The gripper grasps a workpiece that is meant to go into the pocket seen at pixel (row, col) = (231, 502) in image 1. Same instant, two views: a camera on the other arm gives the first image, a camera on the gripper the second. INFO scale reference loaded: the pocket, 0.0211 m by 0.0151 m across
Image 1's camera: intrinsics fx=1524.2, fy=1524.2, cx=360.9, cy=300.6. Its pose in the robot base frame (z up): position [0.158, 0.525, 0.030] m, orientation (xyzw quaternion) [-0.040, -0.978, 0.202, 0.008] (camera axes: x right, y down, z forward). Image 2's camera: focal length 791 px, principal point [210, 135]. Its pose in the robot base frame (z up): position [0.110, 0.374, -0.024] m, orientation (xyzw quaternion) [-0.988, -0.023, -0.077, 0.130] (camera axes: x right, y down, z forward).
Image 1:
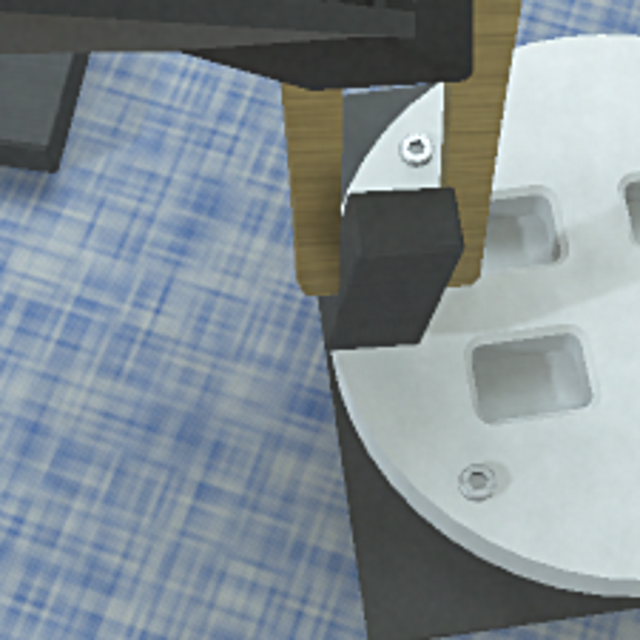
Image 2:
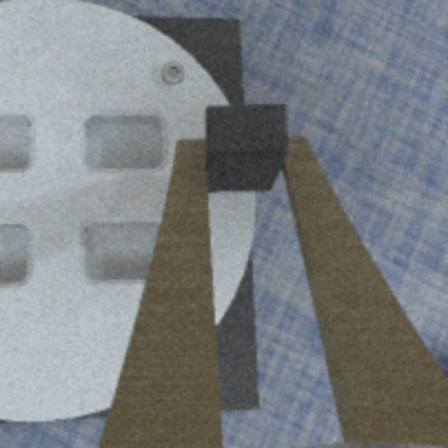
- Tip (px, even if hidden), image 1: [369, 320]
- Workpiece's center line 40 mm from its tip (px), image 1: [406, 221]
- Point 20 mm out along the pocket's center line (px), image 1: [512, 182]
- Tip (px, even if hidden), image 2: [237, 171]
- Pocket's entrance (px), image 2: [125, 250]
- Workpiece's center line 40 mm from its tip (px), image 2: [247, 130]
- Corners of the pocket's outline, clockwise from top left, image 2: [85, 222], [165, 220], [166, 278], [84, 280]
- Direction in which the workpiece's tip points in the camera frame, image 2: [-0.02, 0.26, 0.96]
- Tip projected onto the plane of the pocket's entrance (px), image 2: [230, 178]
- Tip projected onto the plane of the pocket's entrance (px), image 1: [368, 341]
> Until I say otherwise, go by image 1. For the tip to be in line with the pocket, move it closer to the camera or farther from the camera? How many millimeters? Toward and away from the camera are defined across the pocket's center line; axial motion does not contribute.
Farther, 25.9 mm
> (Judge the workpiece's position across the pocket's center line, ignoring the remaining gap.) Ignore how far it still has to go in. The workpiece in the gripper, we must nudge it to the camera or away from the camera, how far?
Away from the camera, 25.9 mm.
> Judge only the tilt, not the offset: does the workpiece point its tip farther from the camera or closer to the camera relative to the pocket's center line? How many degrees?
Closer, 1°
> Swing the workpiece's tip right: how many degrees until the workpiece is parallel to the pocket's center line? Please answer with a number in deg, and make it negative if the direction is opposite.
8
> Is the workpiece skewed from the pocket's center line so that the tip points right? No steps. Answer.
No
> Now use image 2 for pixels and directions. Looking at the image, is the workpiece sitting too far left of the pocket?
No
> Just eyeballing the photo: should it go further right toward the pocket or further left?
It should go further left.
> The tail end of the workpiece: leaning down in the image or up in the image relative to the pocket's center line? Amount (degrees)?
0°
